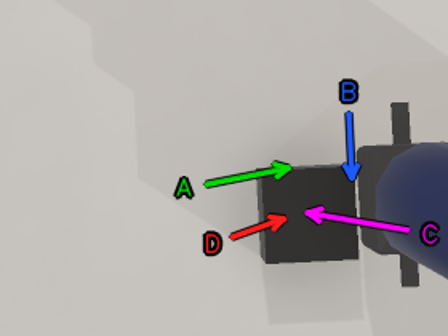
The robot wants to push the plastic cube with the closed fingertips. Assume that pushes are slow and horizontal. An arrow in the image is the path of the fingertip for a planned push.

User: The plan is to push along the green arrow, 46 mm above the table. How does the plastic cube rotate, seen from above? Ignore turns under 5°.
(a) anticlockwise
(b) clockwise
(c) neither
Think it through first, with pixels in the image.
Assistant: The push goes from (206, 184) to (288, 168).
In the image, it goes mostly right.
The center of mass is at (305, 212).
The push's line passes above the center of mass.
Pushing right, above the center of mass, turns it clockwise.
Answer: b
